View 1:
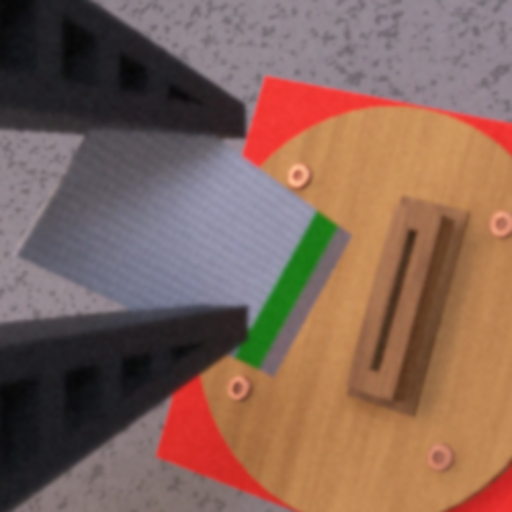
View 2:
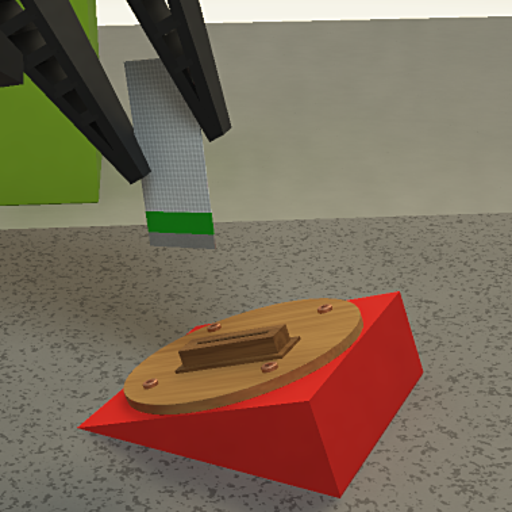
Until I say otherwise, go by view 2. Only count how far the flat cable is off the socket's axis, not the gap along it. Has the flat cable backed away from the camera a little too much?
No
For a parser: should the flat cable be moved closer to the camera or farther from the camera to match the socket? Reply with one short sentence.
It should be moved farther from the camera.
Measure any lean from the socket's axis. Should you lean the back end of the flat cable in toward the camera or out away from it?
away
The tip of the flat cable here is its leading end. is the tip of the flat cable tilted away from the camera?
yes
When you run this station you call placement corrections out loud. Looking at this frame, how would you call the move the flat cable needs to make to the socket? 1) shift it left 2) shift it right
2
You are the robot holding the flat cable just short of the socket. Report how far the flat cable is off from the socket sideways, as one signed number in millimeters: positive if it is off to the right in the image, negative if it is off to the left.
-4.4 mm
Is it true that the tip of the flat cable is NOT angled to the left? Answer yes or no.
no
